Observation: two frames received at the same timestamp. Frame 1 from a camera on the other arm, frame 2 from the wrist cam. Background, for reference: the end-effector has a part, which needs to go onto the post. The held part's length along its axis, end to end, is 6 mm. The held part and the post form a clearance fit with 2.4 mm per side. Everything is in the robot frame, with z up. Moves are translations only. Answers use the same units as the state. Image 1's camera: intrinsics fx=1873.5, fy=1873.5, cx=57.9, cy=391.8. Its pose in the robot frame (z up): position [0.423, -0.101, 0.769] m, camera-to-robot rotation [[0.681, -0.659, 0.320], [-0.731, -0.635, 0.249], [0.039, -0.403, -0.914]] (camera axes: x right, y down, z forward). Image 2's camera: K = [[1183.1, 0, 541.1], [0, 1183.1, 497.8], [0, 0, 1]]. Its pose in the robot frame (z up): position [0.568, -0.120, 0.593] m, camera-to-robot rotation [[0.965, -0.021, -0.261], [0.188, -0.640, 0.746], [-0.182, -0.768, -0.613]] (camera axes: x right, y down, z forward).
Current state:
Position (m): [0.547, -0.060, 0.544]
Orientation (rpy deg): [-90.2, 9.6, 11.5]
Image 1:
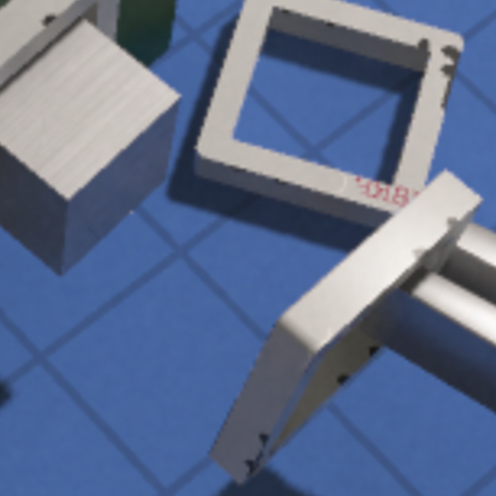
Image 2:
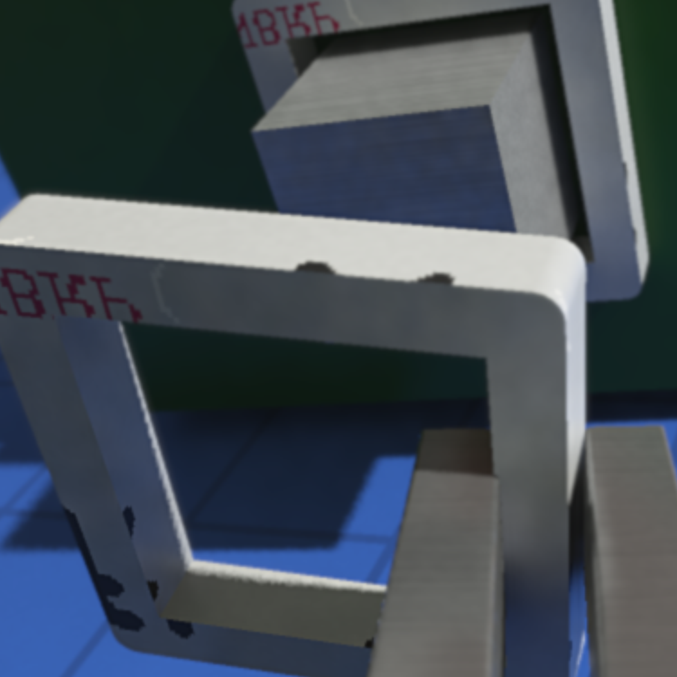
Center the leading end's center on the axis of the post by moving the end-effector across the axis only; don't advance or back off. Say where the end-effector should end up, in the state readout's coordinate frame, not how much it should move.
[0.542, -0.060, 0.544]

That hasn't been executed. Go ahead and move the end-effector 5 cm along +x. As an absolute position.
[0.597, -0.060, 0.544]
